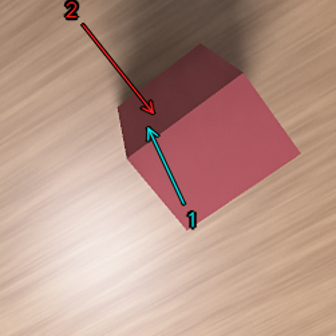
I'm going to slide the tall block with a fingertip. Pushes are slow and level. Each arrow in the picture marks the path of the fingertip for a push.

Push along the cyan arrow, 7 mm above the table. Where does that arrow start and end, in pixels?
From (183, 203) to (148, 128)

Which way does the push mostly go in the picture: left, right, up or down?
up

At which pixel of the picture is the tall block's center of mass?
(194, 126)

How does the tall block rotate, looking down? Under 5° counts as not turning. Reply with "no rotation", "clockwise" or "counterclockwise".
clockwise
